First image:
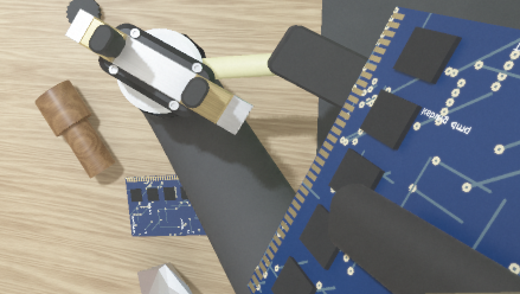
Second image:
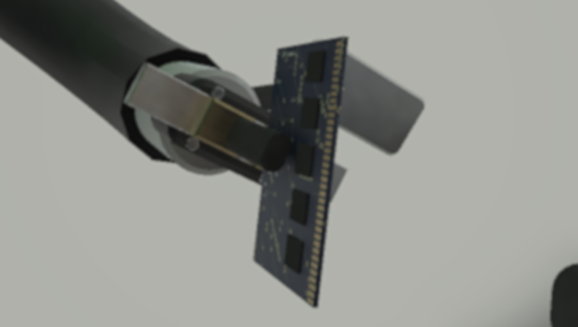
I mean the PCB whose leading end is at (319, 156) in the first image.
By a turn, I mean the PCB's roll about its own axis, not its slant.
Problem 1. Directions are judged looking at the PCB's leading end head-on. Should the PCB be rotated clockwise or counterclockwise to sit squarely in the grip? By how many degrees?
20° clockwise

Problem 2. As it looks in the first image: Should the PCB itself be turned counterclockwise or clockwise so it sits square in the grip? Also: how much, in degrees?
20° counterclockwise

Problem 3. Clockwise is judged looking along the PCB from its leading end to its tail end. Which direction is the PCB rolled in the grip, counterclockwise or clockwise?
counterclockwise
